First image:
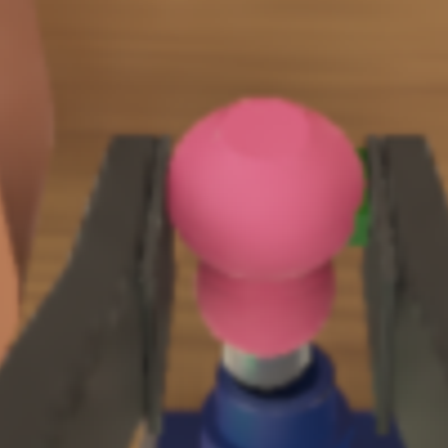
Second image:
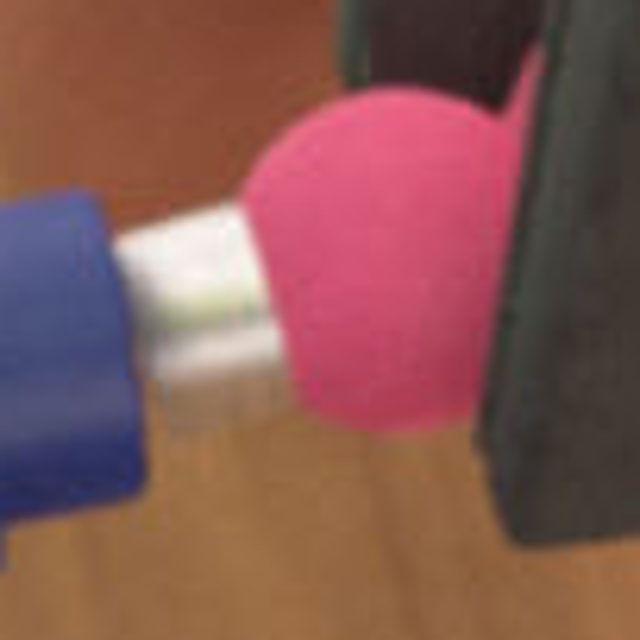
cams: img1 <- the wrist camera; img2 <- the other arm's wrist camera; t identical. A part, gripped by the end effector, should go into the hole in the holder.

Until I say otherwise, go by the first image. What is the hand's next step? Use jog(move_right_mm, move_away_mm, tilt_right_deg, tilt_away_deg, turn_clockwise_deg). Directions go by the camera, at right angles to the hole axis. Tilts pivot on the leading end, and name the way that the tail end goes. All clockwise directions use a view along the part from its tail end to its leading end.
jog(1.3, -1.6, 0, 9, 0)
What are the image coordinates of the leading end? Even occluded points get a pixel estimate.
(265,355)
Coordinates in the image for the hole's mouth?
(276,371)
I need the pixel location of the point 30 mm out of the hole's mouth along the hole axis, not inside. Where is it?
(277,168)
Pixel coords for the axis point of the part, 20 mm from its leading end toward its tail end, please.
(265,242)
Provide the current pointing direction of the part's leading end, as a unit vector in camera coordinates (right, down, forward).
[0.00, 0.70, 0.72]
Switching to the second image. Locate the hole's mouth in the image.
(119,343)
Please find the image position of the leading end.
(139,342)
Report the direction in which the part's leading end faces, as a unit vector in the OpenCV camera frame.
[-0.95, 0.29, -0.15]
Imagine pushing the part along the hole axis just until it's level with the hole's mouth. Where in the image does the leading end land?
(115,347)
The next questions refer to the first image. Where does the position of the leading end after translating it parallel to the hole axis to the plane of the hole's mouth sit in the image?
(265,362)
